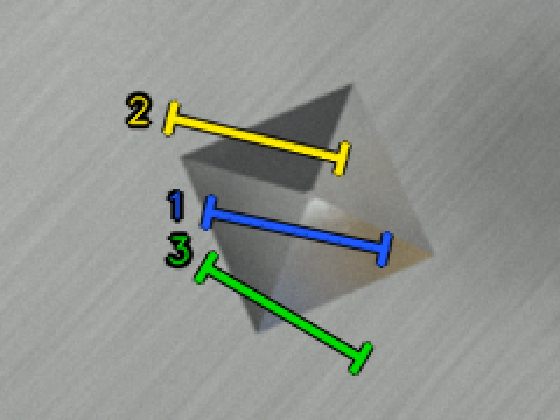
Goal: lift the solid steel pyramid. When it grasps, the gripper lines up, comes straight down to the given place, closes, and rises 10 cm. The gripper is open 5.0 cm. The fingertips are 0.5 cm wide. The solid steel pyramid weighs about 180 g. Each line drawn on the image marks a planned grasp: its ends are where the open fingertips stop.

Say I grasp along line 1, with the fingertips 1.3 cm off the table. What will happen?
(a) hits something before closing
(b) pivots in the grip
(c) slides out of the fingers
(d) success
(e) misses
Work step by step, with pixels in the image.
Open fingertips: (208, 212) and (384, 249)
Way in: clear.
The fingers overlap it by 0.4 cm from their tips.
They meet a corner or a slope.
That's too steep for friction to hold.
Answer: c
